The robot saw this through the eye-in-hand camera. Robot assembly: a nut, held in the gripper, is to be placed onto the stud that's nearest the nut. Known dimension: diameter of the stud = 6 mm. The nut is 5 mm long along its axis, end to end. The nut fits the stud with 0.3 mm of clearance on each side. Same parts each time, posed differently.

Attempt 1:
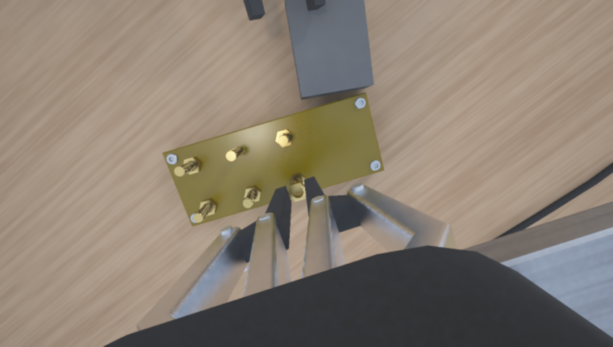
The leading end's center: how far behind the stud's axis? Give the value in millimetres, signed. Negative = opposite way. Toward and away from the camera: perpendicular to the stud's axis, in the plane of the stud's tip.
+0.1
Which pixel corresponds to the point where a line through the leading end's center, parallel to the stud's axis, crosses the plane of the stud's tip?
x=297, y=188

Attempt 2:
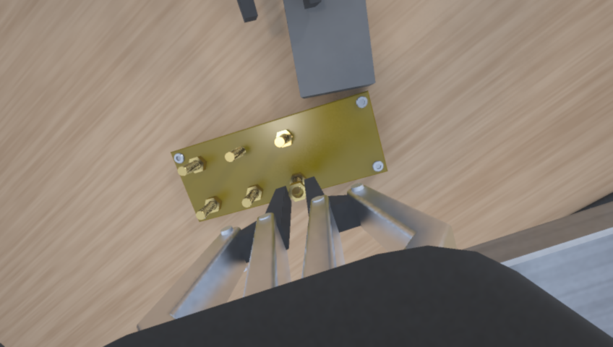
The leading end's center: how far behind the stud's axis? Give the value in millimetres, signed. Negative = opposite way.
-1.3
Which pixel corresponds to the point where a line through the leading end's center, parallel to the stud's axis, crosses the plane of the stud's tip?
x=298, y=188

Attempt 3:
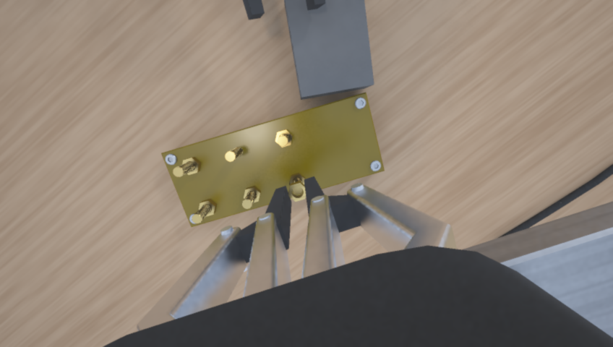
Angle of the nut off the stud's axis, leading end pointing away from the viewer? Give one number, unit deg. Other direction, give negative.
0
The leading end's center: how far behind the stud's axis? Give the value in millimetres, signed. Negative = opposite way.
0.0
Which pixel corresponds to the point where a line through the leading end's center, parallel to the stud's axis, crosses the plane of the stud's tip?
x=297, y=189

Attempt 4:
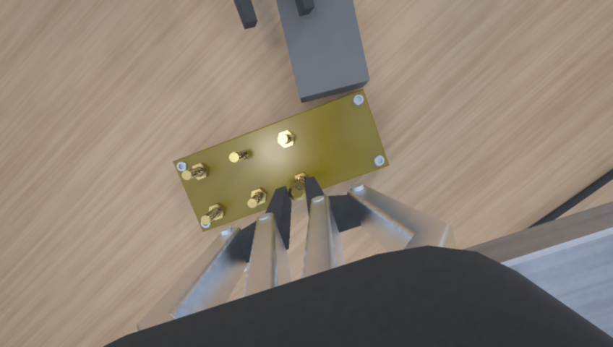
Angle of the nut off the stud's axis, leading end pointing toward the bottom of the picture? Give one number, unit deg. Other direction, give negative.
-2
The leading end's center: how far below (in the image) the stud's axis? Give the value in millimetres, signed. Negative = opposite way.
+1.7
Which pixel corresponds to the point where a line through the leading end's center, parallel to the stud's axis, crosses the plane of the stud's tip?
x=298, y=188

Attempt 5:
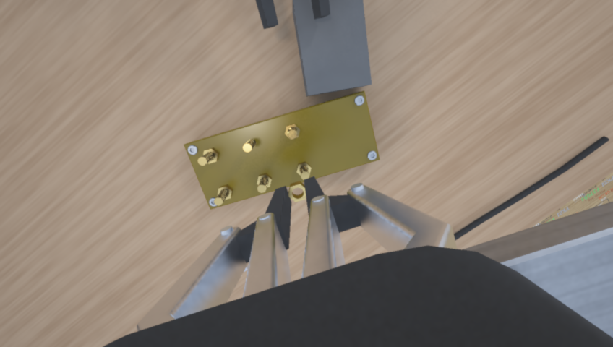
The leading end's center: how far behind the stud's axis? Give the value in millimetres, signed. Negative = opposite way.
0.0
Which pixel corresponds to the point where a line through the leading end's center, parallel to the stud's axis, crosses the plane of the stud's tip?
x=296, y=177
